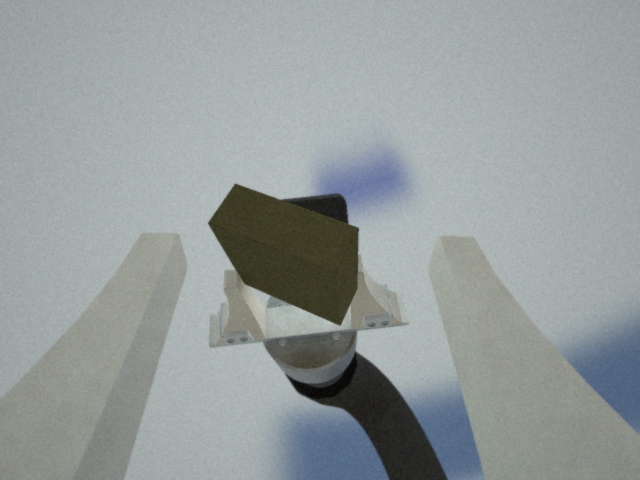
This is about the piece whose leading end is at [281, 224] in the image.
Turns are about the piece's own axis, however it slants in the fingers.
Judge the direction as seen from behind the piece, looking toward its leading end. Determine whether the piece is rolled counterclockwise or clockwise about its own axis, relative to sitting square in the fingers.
counterclockwise
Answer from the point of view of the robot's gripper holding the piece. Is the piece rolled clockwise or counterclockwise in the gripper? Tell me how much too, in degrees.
counterclockwise, 30.9°
